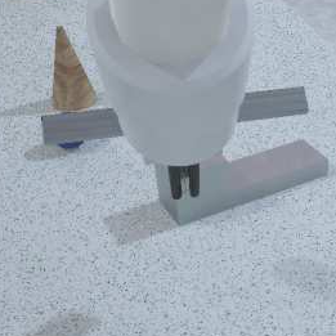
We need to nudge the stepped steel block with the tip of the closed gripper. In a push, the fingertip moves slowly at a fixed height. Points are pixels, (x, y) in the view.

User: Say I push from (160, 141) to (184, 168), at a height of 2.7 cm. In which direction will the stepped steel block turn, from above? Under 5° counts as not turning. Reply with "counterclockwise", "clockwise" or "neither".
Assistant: counterclockwise
